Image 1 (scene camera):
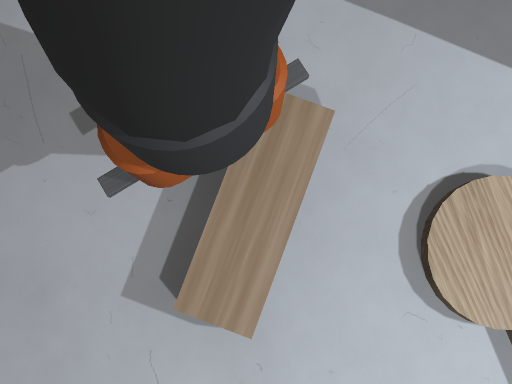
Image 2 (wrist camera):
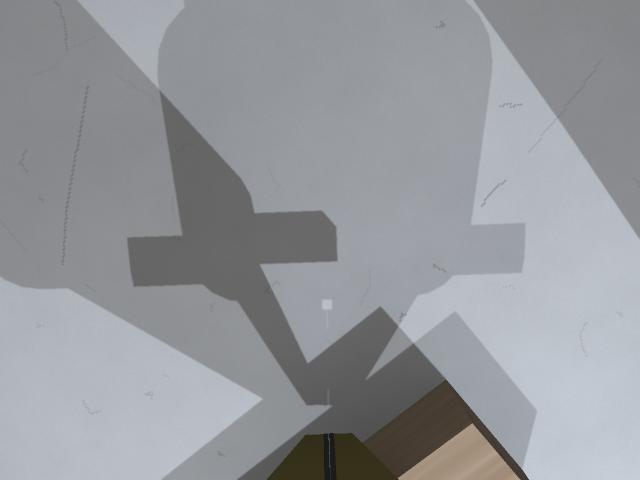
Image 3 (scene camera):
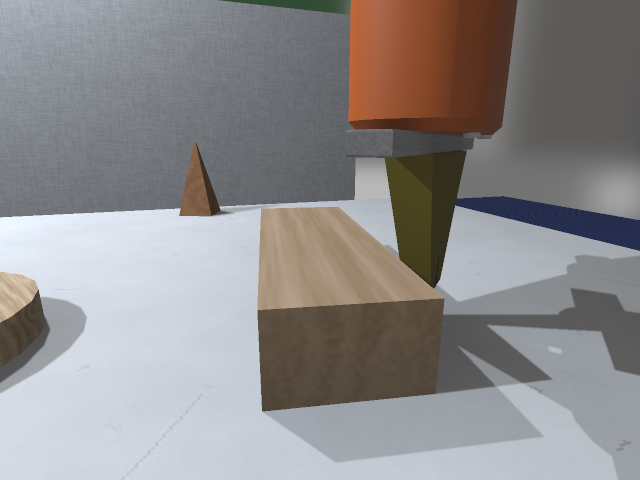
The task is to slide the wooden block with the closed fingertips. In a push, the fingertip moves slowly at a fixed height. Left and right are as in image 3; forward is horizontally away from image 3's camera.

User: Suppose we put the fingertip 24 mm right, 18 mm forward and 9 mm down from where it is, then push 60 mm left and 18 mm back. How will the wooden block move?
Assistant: It slides, and turns clockwise by about 25° (seen from above).
